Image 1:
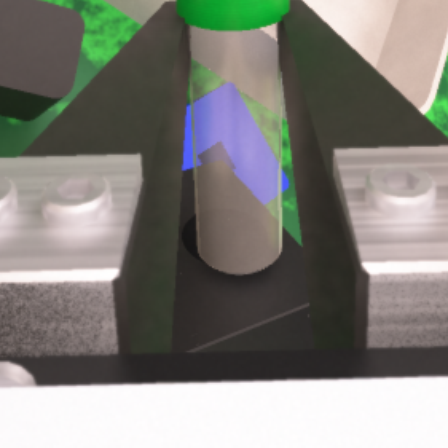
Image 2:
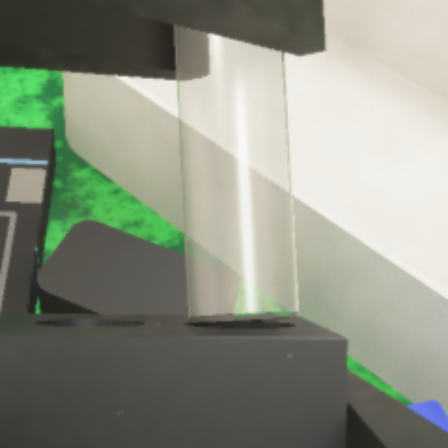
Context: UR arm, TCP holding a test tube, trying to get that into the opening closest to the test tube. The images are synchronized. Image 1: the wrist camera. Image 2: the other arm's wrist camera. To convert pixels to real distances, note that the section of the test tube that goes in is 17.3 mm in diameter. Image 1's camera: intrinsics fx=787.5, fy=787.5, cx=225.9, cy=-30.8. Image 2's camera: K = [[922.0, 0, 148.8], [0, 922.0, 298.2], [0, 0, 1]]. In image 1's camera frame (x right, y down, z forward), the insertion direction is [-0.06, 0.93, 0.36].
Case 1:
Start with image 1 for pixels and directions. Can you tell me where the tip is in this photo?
(239,248)

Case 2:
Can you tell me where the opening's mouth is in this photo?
(225,236)

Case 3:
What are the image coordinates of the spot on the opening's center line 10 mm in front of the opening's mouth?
(228,197)

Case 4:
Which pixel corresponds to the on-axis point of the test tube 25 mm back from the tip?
(236,141)

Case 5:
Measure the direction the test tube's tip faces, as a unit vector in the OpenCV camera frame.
[0.03, 0.95, 0.31]

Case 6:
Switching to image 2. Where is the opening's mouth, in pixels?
(239,324)

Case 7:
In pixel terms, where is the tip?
(243,320)

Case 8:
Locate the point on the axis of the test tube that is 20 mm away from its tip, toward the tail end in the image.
(237,194)

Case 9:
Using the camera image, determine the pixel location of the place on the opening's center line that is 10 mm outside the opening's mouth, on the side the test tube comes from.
(240,263)

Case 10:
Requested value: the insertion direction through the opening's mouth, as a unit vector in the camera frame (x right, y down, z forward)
[-0.01, 1.00, 0.04]

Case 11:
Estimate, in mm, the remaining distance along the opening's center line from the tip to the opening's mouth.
1.0 mm

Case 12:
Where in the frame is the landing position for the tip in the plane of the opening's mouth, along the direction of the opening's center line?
(243,326)

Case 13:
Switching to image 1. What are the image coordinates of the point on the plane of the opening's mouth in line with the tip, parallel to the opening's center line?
(239,252)

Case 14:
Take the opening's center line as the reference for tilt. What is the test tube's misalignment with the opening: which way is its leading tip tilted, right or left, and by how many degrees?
Right, 5 degrees

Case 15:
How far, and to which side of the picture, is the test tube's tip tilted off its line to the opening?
5° to the right

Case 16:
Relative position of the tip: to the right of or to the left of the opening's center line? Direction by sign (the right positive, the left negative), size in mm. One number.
3.2

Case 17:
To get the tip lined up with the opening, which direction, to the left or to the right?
left

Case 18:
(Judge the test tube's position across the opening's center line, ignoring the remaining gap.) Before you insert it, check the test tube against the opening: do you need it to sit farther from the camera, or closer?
Farther

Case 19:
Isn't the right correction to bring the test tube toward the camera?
No

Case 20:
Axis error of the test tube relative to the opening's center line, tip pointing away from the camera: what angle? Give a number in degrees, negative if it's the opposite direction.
-2

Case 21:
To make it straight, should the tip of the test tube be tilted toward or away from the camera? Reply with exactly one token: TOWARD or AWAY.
AWAY
